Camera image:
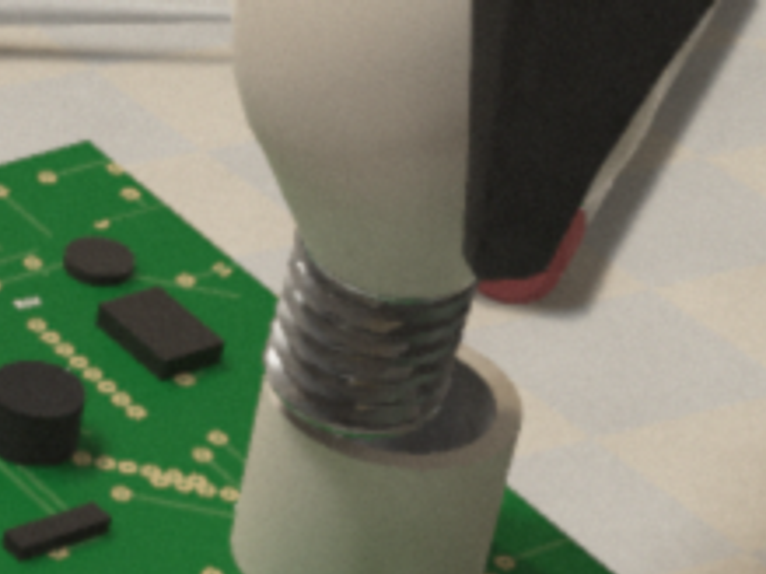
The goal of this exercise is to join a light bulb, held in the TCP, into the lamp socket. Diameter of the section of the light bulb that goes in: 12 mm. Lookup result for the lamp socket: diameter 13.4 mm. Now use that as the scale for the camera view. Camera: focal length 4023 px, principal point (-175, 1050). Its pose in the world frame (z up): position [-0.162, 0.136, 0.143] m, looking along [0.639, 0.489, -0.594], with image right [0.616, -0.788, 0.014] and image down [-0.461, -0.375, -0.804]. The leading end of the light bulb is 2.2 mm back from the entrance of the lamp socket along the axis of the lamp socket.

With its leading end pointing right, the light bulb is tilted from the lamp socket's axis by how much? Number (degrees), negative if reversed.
-2

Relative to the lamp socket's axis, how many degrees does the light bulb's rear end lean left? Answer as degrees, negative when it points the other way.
-2

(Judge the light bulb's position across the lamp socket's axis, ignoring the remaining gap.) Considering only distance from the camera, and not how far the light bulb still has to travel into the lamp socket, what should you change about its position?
Move it farther from the camera

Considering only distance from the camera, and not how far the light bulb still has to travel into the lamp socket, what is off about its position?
It is too close to the camera

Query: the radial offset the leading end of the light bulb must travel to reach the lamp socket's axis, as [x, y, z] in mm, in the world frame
[3.7, -1.2, 0.0]

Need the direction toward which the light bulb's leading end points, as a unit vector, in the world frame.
[0.15, 0.23, -0.96]

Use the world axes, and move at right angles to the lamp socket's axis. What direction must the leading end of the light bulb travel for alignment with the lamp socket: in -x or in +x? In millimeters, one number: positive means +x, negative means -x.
3.7

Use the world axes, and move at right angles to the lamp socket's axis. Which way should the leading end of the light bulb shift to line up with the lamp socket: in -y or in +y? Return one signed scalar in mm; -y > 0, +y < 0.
1.2

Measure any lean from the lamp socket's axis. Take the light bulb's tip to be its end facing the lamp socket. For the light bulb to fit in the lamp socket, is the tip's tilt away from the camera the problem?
Yes

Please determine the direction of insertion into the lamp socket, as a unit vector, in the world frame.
[0.05, 0.14, -0.99]

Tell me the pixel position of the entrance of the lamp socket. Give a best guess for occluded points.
(394, 393)

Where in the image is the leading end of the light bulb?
(353, 379)

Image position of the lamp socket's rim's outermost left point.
(292, 371)

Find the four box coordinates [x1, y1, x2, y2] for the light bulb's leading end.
[264, 318, 442, 442]

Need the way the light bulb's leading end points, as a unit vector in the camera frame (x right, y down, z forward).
[-0.11, 0.62, 0.78]

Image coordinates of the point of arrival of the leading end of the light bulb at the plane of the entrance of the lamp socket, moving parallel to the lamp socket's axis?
(347, 408)

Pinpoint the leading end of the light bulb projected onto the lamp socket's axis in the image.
(400, 364)

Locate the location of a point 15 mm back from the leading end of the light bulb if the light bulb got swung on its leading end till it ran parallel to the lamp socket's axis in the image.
(400, 173)
